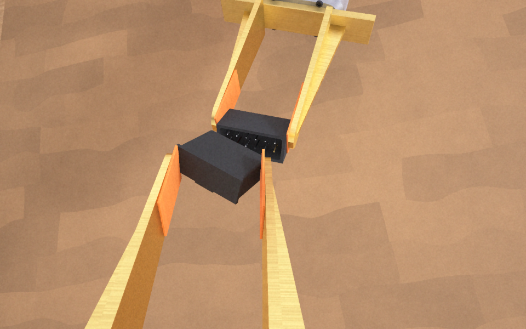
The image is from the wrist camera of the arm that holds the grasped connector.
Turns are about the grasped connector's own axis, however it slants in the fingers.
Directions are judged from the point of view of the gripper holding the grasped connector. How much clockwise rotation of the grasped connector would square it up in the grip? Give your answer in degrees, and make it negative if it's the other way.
-11

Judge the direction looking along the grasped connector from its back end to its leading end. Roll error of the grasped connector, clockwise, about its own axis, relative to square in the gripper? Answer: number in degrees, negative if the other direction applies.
11

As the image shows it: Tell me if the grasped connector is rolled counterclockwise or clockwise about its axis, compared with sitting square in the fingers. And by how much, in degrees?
Clockwise, 11°
